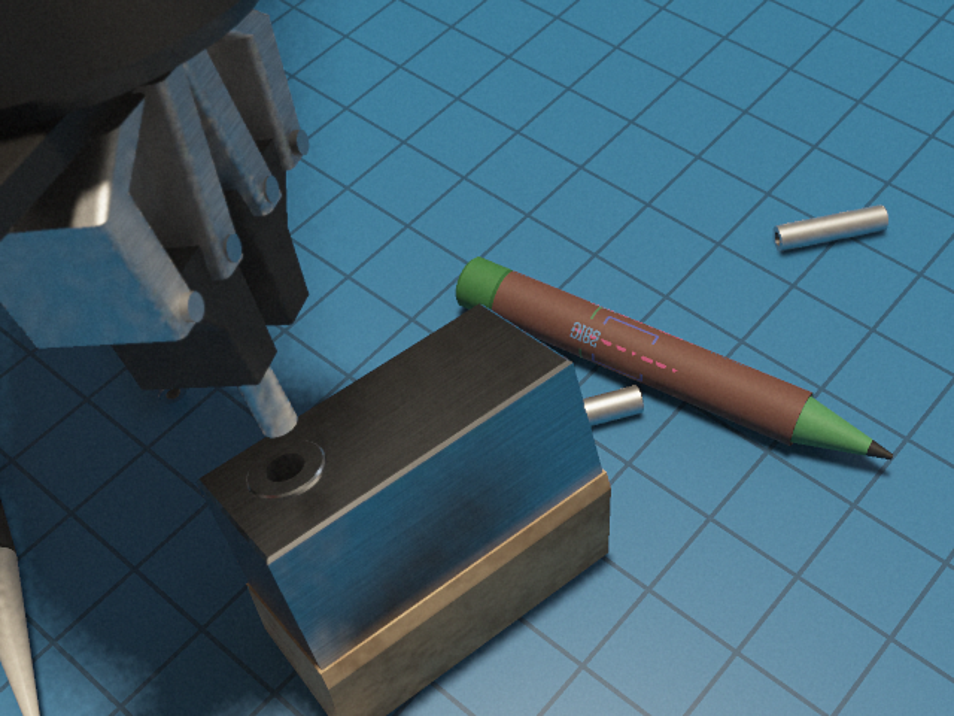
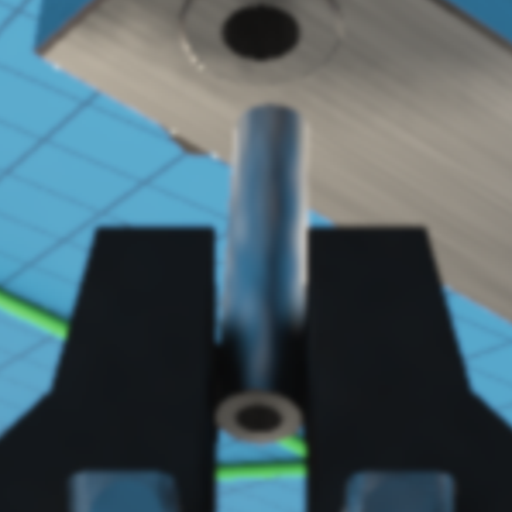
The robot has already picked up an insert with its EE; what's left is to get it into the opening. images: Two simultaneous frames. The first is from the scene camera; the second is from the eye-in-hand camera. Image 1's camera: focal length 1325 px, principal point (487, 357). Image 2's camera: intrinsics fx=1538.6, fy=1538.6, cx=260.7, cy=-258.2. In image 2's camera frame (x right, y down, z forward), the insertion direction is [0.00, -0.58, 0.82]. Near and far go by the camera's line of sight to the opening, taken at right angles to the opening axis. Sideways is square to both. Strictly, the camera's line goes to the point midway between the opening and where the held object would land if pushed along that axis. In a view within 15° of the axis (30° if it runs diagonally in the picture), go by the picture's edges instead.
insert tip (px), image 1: (280, 424)
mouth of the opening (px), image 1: (284, 467)
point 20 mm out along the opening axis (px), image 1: (247, 387)
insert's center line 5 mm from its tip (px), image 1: (269, 404)
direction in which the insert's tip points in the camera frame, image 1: [0.30, 0.74, 0.60]
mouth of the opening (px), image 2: (260, 33)
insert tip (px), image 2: (271, 130)
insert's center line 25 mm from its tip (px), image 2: (261, 369)
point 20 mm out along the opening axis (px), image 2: (260, 202)
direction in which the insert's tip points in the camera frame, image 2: [0.04, -0.54, 0.84]
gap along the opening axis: 10 mm
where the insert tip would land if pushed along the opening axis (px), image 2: (271, 50)
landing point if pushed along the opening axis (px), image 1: (298, 463)
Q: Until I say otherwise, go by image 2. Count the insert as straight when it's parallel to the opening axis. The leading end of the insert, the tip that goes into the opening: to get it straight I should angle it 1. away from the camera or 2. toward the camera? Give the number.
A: 2
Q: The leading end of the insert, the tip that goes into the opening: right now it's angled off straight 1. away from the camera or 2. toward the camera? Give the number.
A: 1
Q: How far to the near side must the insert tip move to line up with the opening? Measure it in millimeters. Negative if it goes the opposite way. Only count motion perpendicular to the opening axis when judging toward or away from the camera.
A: 2
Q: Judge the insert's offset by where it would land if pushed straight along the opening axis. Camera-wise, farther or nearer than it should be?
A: Farther
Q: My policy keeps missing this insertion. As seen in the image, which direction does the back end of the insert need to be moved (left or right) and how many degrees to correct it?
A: Right, 2 degrees
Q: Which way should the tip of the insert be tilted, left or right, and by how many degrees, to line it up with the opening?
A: Left, 2 degrees
